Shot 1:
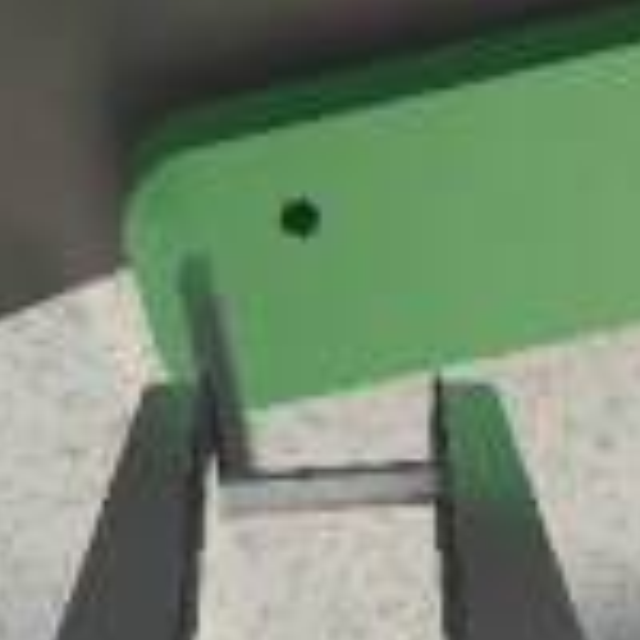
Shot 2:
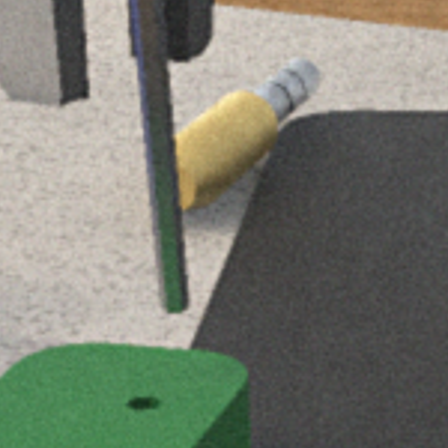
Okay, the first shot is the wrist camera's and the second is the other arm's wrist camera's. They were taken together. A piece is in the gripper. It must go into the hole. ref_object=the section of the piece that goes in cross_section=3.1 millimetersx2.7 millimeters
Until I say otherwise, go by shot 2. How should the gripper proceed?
Tilt the piece's tail end 6° away from the camera, pivoting on its tip. Turn it 14° counterclockwise, as seen from its tail end. Shift the piece 3.8 mm left and 8.2 mm towards the camera. Then push it straight in.
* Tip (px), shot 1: [195, 270]
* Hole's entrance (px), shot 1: [299, 218]
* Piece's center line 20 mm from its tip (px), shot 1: [217, 375]
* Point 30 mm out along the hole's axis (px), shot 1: [308, 384]
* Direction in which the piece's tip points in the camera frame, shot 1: [-0.13, -0.46, 0.88]
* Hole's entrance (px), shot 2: [143, 403]
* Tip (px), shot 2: [175, 308]
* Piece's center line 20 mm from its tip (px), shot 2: [158, 123]
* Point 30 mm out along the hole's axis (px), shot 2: [124, 108]
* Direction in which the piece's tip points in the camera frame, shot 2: [0.04, 0.84, 0.54]
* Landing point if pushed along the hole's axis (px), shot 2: [178, 371]
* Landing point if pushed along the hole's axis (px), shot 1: [196, 236]
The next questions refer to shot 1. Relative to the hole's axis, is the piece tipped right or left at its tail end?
Right
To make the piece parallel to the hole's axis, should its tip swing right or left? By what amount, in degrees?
6° right
